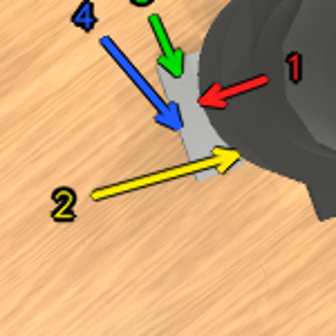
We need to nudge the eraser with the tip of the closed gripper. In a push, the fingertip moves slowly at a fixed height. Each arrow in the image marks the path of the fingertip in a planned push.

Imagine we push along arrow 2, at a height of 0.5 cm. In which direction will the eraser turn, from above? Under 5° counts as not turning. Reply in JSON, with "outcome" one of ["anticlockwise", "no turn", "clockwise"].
{"outcome": "anticlockwise"}
